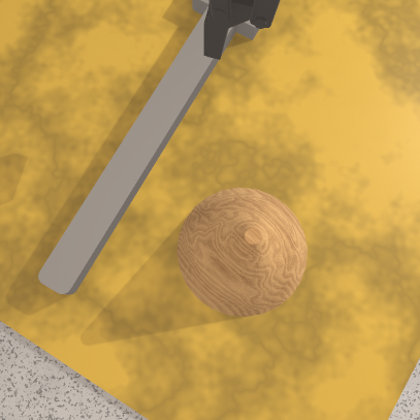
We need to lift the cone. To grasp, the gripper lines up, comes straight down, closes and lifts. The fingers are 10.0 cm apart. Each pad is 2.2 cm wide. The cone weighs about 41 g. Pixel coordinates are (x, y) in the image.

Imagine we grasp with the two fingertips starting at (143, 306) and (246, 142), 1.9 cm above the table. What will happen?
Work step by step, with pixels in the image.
Way in: clear.
The fingers overlap it by 0.8 cm from their tips.
They meet a corner or a slope.
That's too steep for friction to hold.
Answer: It slips out as the fingers close.
